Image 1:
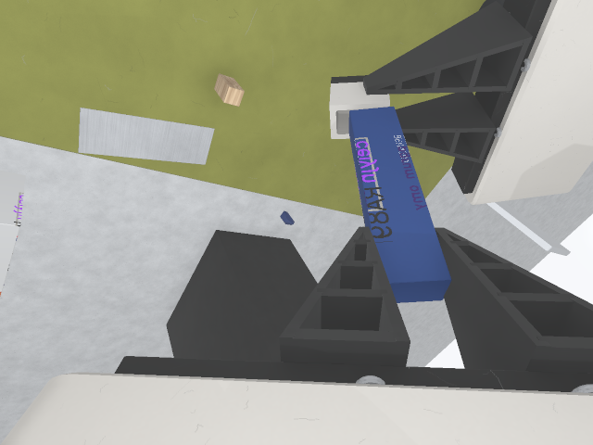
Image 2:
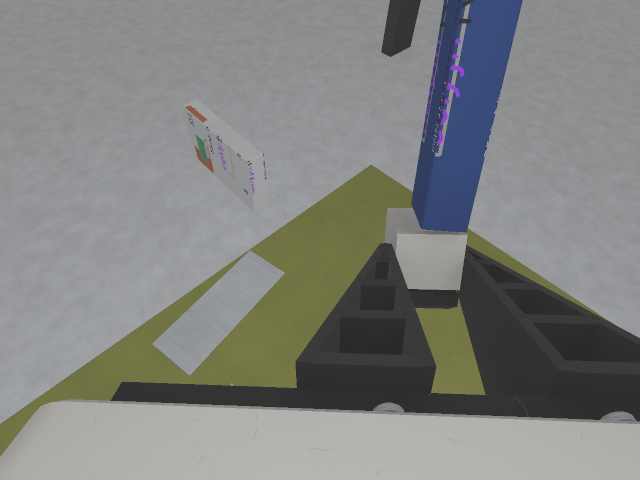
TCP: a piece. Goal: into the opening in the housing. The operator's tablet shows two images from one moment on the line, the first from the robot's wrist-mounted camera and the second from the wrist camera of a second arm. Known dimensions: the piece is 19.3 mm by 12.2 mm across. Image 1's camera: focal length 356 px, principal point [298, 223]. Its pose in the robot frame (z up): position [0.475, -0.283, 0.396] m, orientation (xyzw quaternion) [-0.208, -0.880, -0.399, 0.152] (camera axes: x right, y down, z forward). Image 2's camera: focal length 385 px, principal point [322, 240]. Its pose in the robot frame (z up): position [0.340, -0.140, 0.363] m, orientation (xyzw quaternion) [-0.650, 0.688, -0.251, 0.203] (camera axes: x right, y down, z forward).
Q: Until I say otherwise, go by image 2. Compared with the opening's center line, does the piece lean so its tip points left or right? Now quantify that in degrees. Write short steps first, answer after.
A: Tip at [436, 216]
30 mm back along its center line: [458, 107]
If it were straight, that would be at [449, 106]
The difference has a component of 9.2 px right
At about 4.1 px/mm, that's 9.2 / 4.1 = 2.2 mm
Its back end leans asin(2.2 / 30) = 4° that way, so its tip points left
So: 4° left
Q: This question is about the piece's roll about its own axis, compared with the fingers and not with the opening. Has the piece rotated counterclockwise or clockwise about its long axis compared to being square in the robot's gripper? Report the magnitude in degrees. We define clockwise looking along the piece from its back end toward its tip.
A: 3° counterclockwise
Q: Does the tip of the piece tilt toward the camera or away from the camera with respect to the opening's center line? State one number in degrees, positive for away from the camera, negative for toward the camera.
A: 5
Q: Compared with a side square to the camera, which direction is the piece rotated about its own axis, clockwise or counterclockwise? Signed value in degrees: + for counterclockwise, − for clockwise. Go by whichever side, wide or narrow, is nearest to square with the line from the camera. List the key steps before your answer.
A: Across its tip, its midline runs from [415, 215] to [458, 218]
Square to the camera, that would run from [415, 213] to [458, 220]
So it's rolled about 15° counterclockwise
So: 15
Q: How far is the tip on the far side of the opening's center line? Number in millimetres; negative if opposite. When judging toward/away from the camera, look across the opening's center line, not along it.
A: -4.4
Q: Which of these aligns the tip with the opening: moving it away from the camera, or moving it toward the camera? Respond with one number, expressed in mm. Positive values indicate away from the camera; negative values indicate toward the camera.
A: 4.4
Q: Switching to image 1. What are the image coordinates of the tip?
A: [370, 120]
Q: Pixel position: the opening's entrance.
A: [358, 122]
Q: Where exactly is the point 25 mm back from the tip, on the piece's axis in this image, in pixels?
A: [379, 156]
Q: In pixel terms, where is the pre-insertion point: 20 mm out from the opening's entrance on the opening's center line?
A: [359, 152]
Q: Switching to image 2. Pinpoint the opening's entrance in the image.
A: [423, 219]
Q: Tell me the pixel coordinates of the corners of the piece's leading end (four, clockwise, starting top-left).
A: [410, 203], [450, 205], [467, 232], [421, 229]
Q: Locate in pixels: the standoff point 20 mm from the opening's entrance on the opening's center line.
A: [429, 152]
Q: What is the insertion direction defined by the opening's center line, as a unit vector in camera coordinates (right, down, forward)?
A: [0.00, 0.94, 0.35]
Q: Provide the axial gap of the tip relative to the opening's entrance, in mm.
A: 2.6
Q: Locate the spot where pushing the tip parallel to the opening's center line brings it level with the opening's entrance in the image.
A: [435, 225]
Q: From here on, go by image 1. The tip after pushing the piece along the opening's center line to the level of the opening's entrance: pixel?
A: [370, 116]
